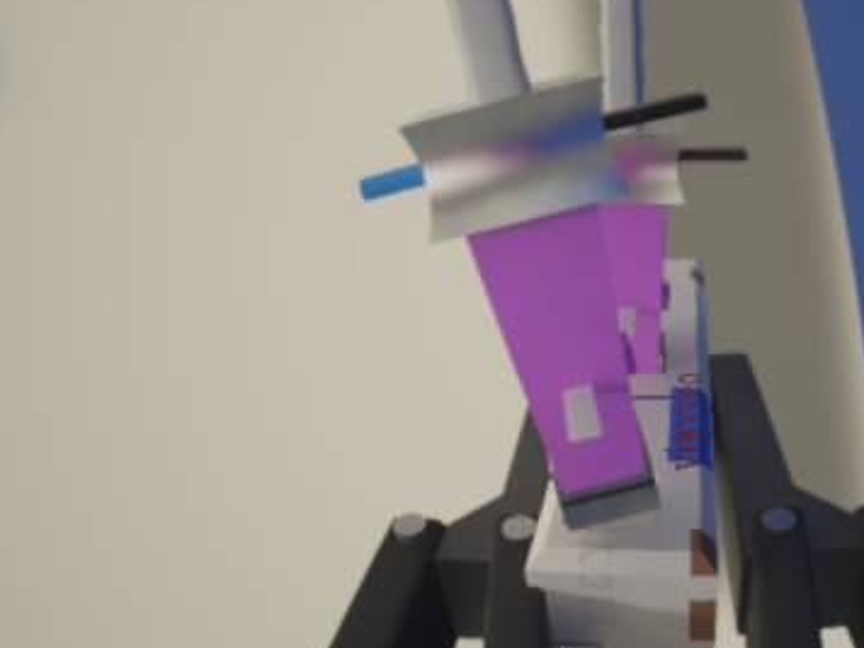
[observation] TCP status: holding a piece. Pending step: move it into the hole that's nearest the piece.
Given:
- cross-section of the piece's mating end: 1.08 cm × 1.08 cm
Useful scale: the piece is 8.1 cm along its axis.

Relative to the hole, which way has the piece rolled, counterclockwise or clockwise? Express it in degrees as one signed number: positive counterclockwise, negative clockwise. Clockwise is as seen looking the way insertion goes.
12.2

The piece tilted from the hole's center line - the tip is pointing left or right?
right

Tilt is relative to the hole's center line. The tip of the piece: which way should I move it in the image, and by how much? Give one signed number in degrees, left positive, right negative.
10.8°

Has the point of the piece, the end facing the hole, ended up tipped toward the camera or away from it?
Toward the camera

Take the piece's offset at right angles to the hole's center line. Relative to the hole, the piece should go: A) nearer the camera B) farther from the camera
B

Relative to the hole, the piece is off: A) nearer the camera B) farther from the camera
A

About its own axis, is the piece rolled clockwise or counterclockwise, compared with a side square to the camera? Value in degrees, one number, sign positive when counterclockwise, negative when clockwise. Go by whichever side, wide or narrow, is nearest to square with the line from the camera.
-2.2

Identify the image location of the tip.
(610, 496)

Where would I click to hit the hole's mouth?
(612, 498)

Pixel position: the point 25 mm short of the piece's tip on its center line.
(556, 301)

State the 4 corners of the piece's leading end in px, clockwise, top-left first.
(565, 484), (646, 463), (660, 508), (571, 531)

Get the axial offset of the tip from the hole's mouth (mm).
5.9 mm

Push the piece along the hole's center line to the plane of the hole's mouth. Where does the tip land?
(612, 534)

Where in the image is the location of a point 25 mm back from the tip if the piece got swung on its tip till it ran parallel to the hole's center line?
(601, 298)

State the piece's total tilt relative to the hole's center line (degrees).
11.0°
